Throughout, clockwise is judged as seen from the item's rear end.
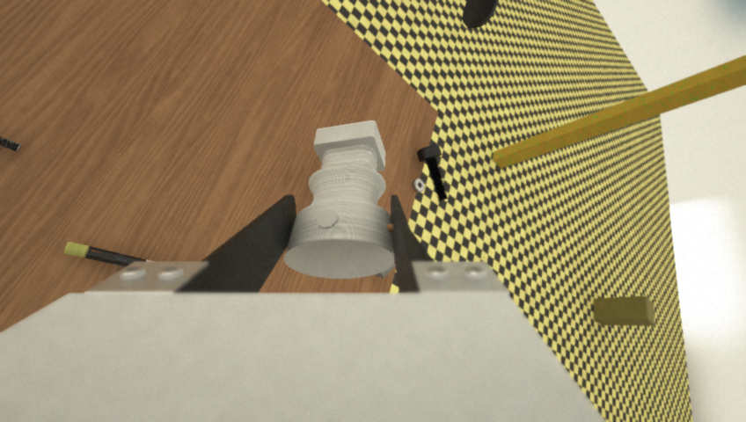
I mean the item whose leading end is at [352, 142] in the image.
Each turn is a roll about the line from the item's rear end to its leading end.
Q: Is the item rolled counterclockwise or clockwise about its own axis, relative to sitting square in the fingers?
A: Counterclockwise
